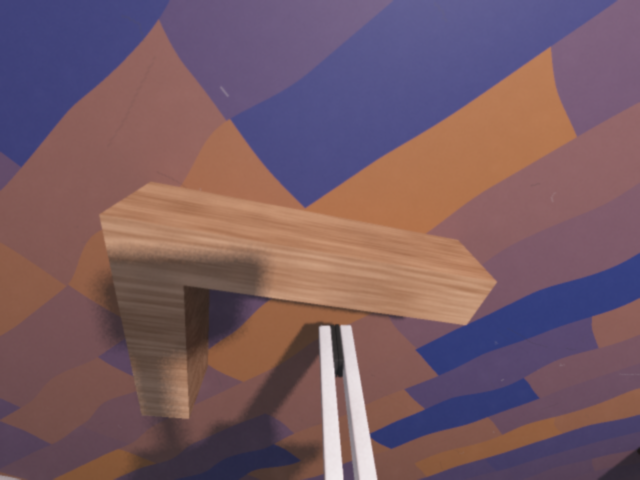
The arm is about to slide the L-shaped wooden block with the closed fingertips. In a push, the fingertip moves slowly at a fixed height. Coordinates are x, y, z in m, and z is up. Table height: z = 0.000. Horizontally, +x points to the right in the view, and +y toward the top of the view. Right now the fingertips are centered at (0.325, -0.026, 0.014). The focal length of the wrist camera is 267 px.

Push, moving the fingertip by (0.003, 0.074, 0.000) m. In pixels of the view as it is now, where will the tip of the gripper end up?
(349, 194)

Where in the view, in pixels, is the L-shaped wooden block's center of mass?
(249, 290)

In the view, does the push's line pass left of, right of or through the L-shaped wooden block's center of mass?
Right of it

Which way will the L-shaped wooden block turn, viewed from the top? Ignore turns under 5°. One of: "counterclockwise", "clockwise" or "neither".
counterclockwise
